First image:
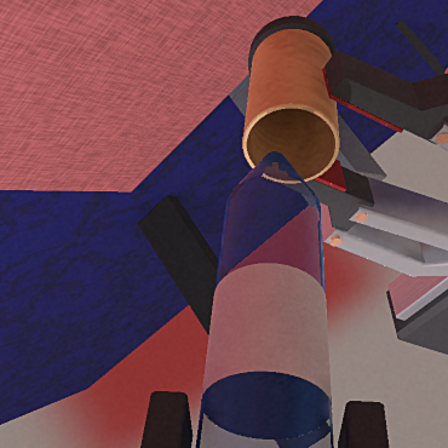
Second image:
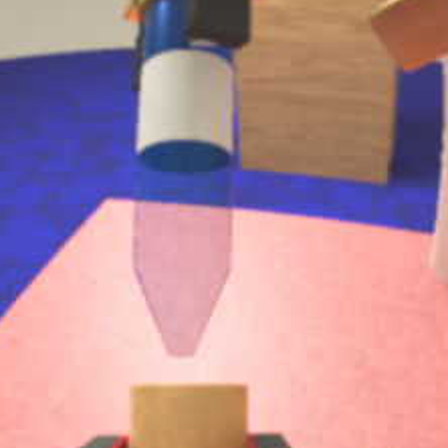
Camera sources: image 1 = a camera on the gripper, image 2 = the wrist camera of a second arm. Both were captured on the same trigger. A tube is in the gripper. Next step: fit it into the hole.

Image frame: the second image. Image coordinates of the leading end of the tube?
(181, 356)
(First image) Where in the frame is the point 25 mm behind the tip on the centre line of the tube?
(272, 219)
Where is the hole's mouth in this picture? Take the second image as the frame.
(189, 384)
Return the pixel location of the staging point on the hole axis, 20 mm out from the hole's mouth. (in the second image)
(189, 302)
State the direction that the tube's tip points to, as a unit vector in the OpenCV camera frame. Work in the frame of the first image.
[0.06, -0.68, 0.73]
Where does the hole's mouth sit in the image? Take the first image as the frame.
(290, 146)
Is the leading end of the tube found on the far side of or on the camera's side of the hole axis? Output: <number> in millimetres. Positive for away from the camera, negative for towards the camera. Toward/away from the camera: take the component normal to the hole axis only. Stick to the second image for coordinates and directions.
+4
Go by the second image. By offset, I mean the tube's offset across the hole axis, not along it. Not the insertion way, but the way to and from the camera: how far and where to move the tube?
4 mm closer to the camera
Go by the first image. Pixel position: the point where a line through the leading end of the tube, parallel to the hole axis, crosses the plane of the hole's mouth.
(275, 145)
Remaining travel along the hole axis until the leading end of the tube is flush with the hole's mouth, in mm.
7 mm
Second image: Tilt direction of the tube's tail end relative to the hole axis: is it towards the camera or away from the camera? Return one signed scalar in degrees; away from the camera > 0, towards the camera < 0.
-1
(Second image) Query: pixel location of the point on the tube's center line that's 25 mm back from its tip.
(182, 257)
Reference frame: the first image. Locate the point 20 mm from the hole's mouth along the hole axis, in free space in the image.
(289, 189)
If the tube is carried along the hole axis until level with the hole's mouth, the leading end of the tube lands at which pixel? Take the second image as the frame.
(181, 384)
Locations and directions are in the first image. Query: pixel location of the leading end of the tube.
(274, 160)
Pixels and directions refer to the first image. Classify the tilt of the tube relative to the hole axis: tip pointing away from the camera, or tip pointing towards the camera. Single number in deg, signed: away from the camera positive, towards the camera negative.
0
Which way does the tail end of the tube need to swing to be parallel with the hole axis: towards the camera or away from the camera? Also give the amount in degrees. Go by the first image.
0°
